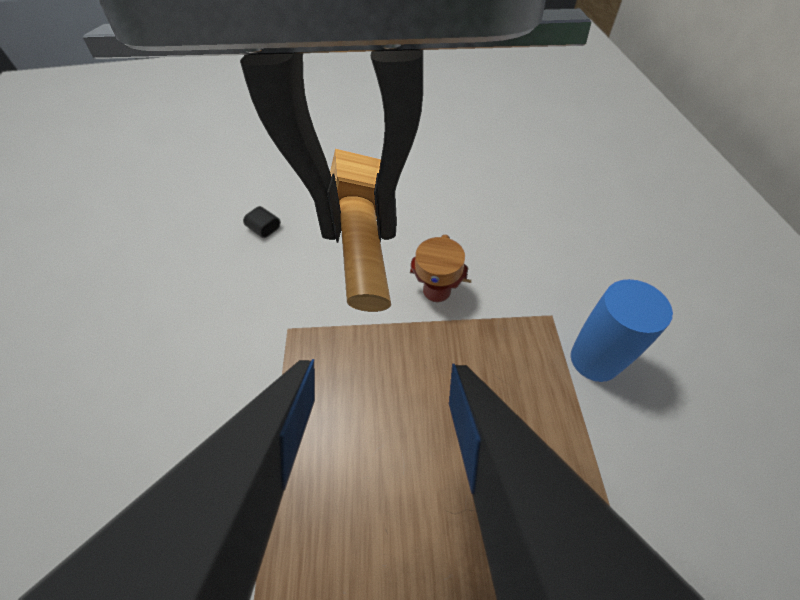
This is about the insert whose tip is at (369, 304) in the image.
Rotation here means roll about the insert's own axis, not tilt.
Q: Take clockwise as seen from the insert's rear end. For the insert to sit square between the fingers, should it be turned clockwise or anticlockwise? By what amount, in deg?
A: 21° clockwise
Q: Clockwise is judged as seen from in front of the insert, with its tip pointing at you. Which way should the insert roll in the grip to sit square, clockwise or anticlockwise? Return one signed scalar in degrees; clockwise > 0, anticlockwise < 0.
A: -21
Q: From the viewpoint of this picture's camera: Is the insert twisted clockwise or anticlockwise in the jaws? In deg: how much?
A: 21° clockwise
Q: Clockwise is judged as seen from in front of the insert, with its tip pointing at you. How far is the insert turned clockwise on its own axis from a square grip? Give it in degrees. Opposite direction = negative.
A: 21
